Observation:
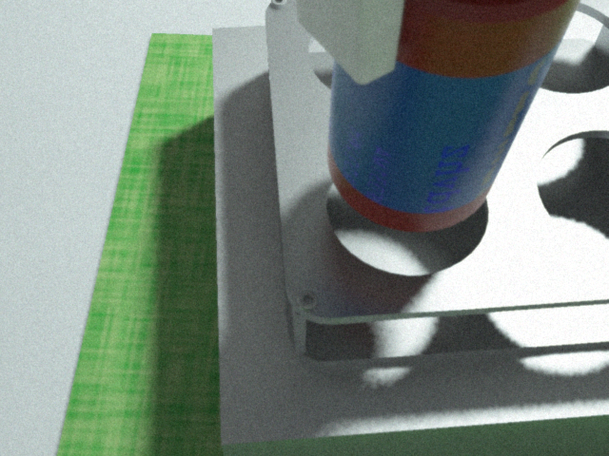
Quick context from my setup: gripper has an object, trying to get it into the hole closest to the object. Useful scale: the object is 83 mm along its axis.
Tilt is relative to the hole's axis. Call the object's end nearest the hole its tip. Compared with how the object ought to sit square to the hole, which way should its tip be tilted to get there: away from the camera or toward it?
Toward it
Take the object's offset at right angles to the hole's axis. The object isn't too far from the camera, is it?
Yes, it is.
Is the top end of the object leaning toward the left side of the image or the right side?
Right side
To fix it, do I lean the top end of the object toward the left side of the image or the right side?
Left side
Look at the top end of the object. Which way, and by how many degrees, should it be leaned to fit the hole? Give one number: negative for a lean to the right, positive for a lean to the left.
+1.7°
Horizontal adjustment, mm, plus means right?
2 mm
